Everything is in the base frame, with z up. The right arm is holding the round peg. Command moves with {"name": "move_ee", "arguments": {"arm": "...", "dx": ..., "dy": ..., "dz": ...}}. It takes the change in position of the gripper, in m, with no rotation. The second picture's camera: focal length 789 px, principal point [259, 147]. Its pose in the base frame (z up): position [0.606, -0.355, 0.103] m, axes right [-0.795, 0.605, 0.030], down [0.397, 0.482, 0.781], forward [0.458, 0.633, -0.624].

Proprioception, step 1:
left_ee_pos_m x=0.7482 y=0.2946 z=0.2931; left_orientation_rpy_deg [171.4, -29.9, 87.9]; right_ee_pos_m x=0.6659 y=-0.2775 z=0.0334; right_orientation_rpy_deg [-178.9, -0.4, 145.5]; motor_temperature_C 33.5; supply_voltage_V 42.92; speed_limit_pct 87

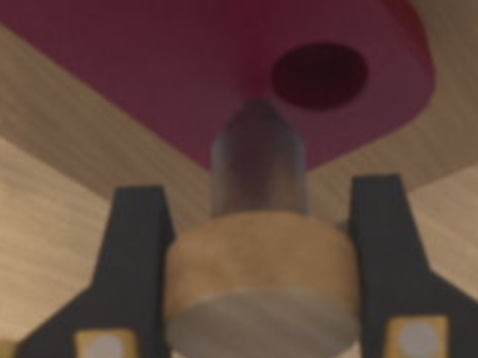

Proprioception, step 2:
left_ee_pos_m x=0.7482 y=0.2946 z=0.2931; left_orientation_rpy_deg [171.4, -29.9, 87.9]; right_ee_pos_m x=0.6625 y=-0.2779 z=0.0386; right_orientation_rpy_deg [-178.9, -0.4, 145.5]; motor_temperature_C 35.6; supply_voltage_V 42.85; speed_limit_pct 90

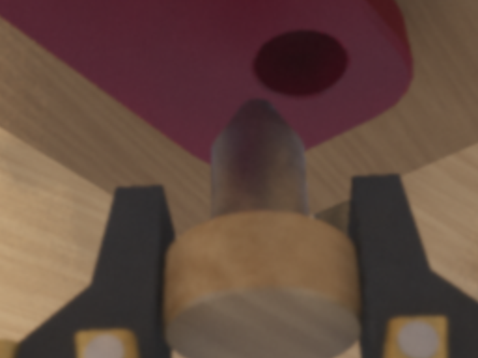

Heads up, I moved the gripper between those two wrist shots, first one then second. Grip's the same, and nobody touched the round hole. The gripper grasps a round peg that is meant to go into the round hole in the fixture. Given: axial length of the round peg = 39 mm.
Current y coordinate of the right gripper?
-0.2779
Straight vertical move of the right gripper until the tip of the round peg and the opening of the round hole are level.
{"name": "move_ee", "arguments": {"arm": "right", "dx": 0.0000, "dy": 0.0000, "dz": -0.0074}}
